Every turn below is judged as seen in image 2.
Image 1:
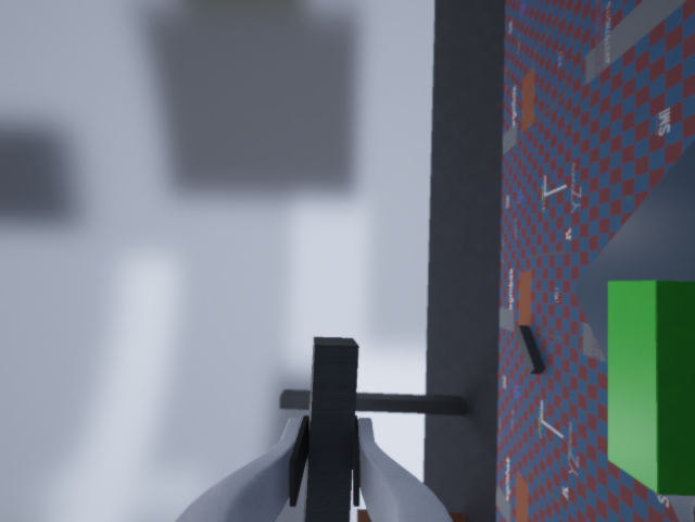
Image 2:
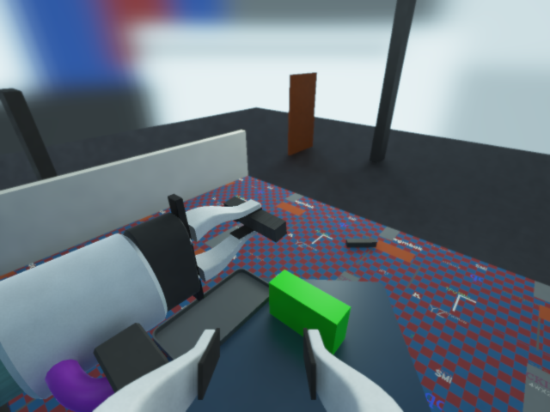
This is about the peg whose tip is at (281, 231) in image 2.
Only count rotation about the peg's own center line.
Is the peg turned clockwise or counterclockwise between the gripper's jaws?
counterclockwise

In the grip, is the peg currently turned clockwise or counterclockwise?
counterclockwise
